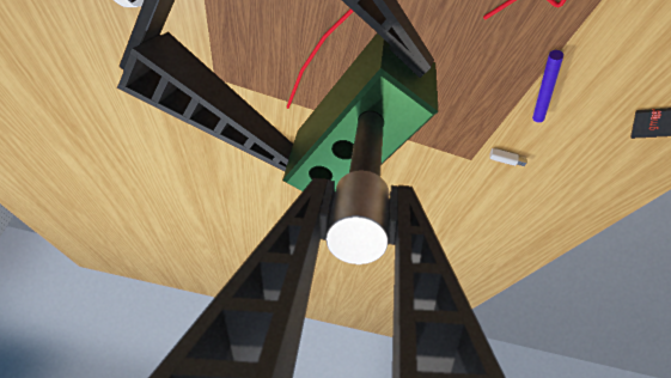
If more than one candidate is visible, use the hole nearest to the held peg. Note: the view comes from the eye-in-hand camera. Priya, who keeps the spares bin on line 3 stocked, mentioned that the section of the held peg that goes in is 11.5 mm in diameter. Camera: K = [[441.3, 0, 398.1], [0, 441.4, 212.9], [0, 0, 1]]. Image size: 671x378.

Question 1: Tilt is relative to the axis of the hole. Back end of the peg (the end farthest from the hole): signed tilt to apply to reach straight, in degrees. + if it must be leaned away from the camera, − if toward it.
11°
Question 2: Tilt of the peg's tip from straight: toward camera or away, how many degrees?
Away, 11°
